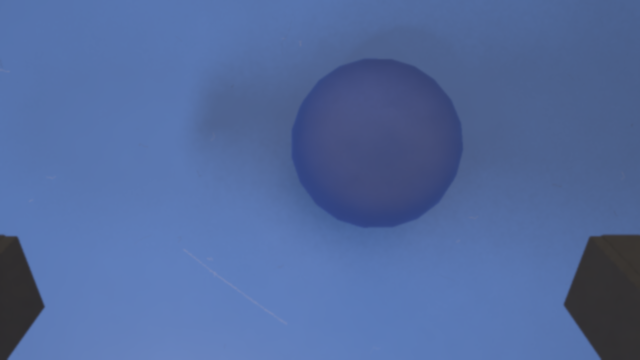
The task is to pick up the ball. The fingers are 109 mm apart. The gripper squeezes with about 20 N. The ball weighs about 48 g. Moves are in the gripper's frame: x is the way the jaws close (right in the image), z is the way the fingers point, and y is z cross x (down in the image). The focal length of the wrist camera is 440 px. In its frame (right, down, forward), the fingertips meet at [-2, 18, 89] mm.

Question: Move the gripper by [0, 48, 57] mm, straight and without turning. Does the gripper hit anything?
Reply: Yes

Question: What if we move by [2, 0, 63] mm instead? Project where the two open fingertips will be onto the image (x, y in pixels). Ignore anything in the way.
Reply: [145, 142] and [478, 144]

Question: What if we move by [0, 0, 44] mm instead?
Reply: [117, 169] and [495, 171]

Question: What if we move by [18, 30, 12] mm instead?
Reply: [165, 330] and [583, 328]
